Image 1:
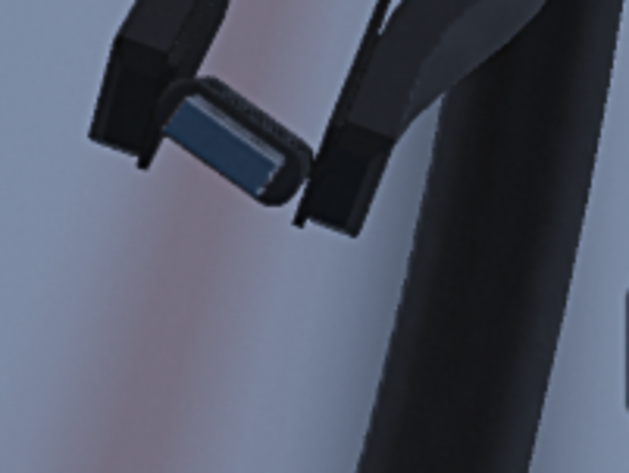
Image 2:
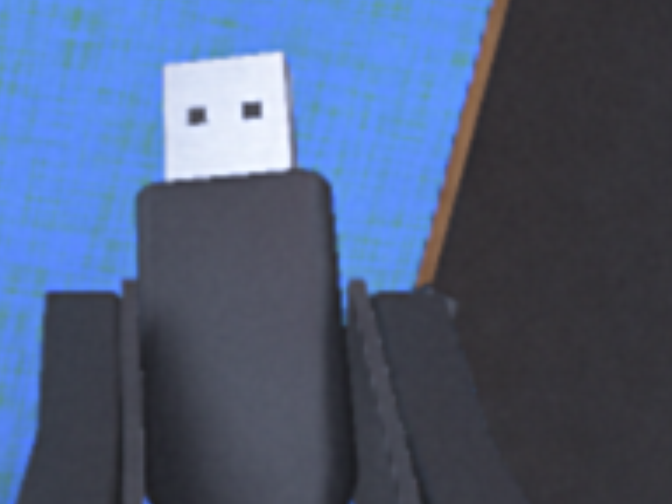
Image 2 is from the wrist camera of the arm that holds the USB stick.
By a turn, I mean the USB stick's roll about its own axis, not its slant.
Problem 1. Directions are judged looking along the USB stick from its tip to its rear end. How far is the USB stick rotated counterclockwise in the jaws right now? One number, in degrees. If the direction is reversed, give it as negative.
-15.5

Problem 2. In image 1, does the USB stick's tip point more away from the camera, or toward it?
Toward
